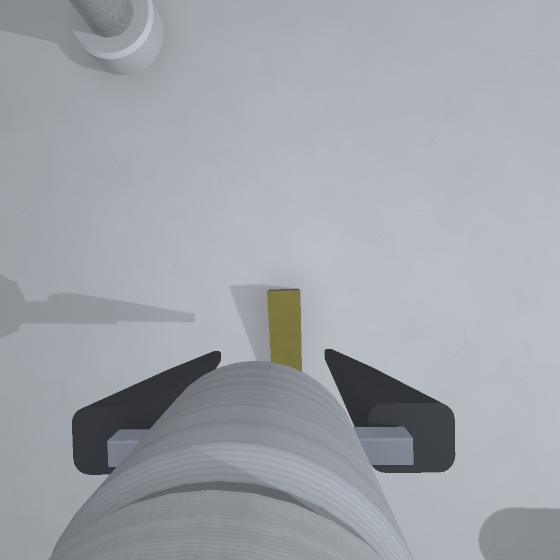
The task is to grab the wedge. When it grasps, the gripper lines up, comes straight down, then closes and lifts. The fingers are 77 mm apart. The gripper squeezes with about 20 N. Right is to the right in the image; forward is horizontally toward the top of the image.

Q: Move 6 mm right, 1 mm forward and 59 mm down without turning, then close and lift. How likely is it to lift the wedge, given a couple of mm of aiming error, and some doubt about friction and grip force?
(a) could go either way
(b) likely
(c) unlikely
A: a

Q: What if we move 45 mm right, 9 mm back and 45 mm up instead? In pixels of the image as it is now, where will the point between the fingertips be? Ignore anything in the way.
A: [354, 407]

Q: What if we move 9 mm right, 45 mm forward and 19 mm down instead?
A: [284, 292]

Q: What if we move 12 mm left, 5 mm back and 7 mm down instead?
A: [257, 358]

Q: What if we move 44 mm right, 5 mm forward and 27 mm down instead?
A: [325, 338]
